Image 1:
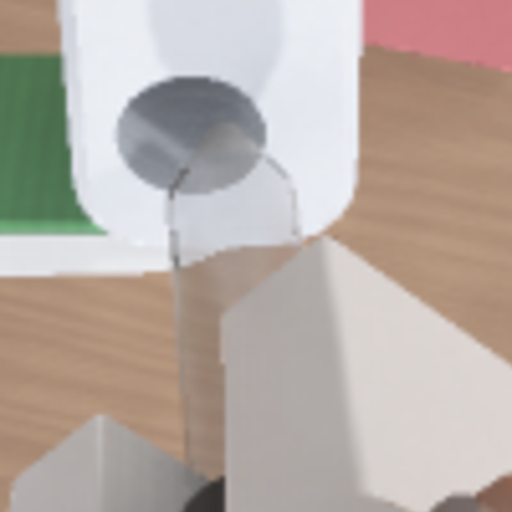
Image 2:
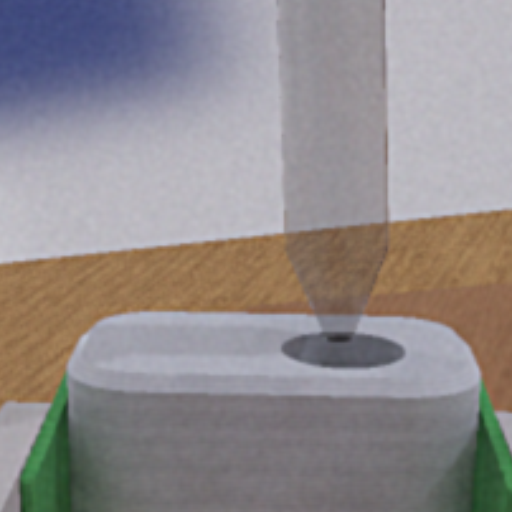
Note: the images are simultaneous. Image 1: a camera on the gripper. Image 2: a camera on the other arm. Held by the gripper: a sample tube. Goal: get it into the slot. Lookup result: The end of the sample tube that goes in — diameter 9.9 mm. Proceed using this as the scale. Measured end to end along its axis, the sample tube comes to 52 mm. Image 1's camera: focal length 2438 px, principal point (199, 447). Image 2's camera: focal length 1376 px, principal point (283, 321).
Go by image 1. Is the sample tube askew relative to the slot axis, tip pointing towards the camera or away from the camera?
away
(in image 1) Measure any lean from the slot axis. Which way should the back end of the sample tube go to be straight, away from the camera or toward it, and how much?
Away from the camera, 3 degrees.
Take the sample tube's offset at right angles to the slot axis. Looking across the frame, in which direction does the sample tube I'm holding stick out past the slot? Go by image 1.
To the right.
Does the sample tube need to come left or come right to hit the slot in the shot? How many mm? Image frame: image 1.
Left, 3 mm
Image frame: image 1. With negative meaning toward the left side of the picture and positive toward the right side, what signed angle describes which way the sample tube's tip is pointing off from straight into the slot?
-3°
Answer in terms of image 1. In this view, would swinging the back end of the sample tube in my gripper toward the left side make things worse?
No
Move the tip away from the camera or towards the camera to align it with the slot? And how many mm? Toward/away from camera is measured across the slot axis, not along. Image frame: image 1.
0 mm
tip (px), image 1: (224, 134)
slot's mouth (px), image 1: (190, 136)
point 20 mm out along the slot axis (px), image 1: (190, 311)
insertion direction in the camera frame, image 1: [0.00, -0.72, 0.69]
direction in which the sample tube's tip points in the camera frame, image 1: [-0.06, -0.68, 0.73]
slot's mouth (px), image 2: (343, 349)
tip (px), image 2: (339, 339)
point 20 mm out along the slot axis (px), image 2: (350, 138)
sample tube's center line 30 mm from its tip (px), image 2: (331, 19)
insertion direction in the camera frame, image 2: [-0.02, 0.96, 0.28]
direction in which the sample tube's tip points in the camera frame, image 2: [0.03, 0.97, 0.22]
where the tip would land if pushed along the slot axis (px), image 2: (339, 341)
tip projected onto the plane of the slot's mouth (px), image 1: (224, 132)
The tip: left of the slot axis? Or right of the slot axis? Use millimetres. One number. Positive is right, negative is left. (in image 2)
0
